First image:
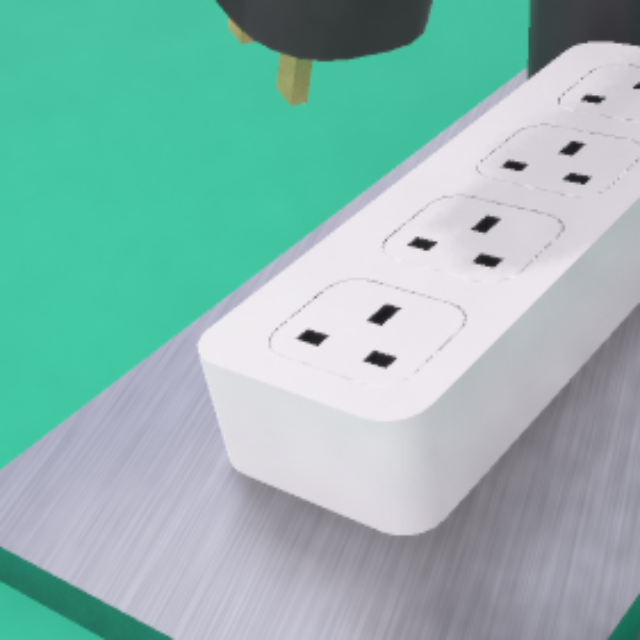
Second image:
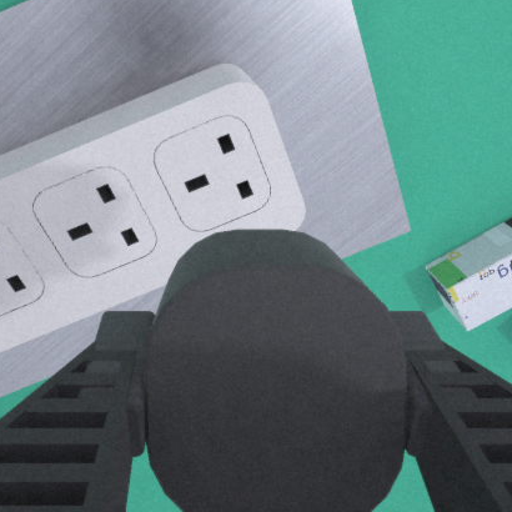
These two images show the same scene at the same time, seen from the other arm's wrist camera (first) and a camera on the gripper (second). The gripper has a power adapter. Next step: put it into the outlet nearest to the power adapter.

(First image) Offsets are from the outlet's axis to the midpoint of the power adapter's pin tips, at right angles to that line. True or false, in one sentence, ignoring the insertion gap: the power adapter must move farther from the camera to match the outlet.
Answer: False, it must not move farther from the camera.

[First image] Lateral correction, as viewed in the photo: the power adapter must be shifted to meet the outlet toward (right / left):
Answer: Right

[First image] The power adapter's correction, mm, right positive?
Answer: 4 mm

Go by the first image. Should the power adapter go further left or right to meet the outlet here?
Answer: right

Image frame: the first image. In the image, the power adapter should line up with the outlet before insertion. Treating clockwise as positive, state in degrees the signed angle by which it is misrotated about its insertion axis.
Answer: +22°

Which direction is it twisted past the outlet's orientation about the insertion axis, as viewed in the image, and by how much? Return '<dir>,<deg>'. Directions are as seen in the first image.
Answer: clockwise,22

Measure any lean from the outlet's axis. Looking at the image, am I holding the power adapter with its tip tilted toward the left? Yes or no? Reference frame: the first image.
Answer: Yes

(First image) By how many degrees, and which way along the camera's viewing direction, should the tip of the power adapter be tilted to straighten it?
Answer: 14° toward the camera

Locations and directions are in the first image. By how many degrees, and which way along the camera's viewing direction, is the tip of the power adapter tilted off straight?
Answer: 14° away from the camera

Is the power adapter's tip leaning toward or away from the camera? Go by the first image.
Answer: It's leaning away from the camera.
